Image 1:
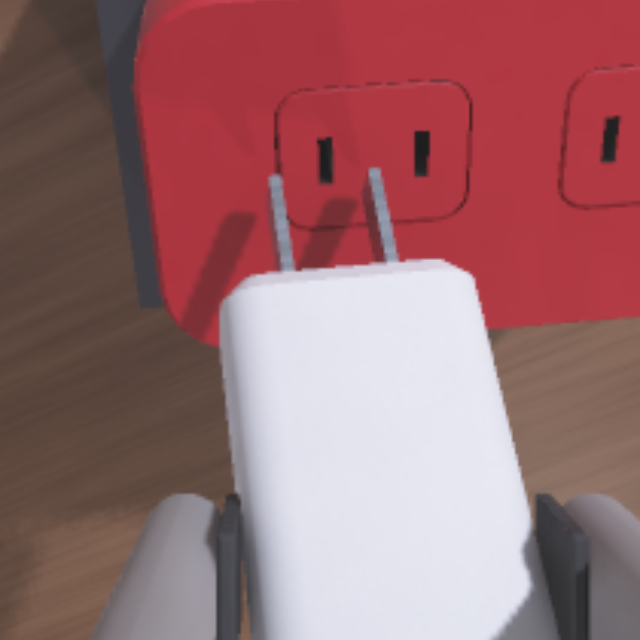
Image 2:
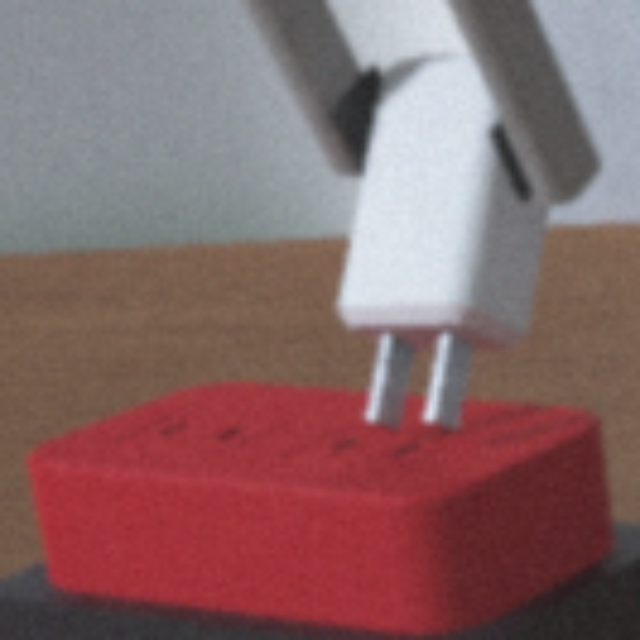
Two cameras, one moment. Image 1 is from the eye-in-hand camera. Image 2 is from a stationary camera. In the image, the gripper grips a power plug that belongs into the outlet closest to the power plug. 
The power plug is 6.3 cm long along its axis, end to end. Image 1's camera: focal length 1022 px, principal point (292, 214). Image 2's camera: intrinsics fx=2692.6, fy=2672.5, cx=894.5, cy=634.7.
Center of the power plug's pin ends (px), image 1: (321, 182)
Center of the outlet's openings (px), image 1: (373, 157)
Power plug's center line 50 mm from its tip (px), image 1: (390, 587)
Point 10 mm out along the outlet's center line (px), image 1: (385, 193)
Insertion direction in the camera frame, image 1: [-0.07, -0.48, 0.87]
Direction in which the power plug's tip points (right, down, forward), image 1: [-0.13, -0.87, 0.47]
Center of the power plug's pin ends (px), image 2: (412, 427)
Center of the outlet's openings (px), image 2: (375, 447)
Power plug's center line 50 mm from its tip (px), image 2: (466, 143)
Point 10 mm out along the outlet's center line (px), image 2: (367, 389)
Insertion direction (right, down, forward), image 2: [0.07, 0.93, 0.35]
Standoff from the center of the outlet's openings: 4 mm
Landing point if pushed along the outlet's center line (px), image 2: (415, 448)
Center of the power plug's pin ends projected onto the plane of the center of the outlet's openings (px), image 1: (318, 169)
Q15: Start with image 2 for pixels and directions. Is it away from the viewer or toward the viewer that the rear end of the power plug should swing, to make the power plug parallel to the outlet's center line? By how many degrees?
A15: Toward, 28°
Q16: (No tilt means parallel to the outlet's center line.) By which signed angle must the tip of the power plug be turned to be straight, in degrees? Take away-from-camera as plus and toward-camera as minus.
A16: +28°
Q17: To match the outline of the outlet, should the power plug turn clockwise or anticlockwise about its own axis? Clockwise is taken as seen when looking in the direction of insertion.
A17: Anticlockwise
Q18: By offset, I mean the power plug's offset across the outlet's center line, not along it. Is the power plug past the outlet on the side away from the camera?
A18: No
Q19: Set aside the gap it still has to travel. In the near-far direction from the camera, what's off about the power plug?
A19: It's too near the camera.
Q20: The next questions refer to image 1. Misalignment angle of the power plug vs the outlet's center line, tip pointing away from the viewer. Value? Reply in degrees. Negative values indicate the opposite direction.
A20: -33
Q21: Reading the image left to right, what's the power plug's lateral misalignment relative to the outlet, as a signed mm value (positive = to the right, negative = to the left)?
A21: -7 mm
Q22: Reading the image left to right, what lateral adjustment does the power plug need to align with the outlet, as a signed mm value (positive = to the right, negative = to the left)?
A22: +7 mm
